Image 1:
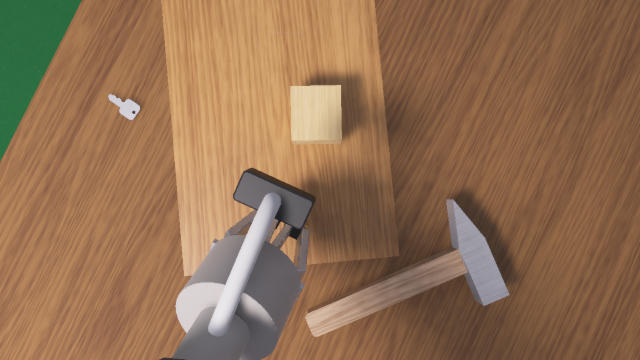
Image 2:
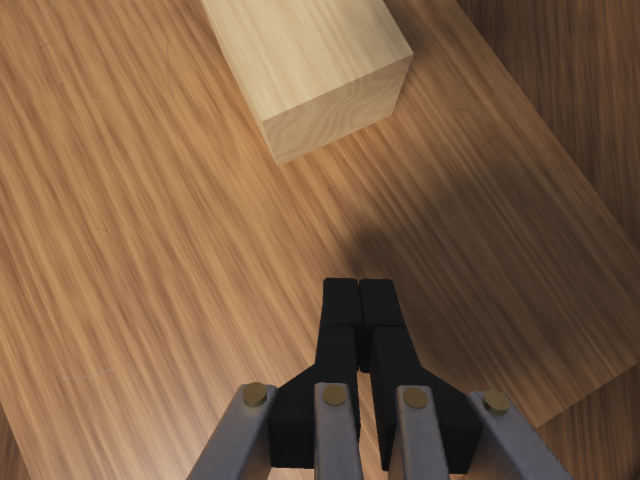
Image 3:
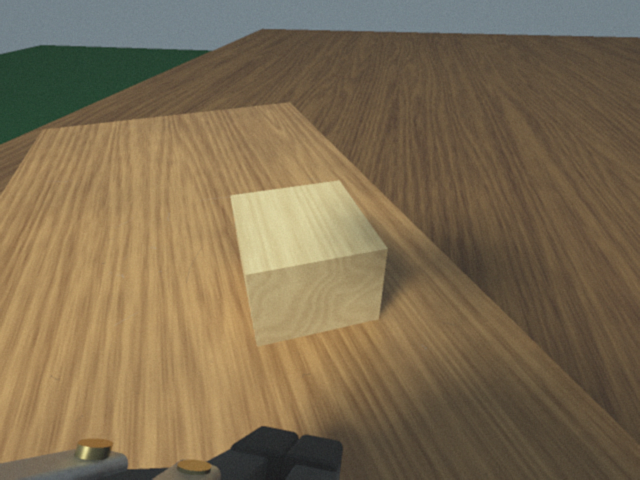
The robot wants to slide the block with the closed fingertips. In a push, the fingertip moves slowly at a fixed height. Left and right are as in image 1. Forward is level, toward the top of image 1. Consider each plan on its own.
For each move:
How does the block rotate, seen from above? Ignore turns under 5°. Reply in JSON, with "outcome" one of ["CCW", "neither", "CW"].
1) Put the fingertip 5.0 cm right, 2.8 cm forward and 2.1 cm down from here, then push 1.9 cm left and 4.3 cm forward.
{"outcome": "neither"}
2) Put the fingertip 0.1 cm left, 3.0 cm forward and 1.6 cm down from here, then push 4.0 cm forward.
{"outcome": "CW"}
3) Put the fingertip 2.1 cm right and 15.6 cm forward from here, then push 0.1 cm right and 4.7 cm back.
{"outcome": "neither"}
